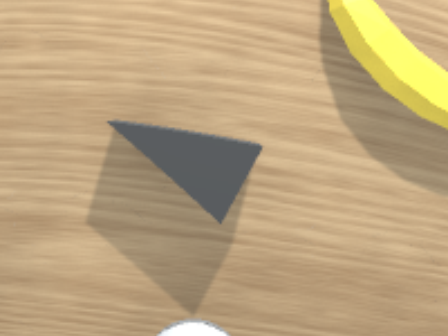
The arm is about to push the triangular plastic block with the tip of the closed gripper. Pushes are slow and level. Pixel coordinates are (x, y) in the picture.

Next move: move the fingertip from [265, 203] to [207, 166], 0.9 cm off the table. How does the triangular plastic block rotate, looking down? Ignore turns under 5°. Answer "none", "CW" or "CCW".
none
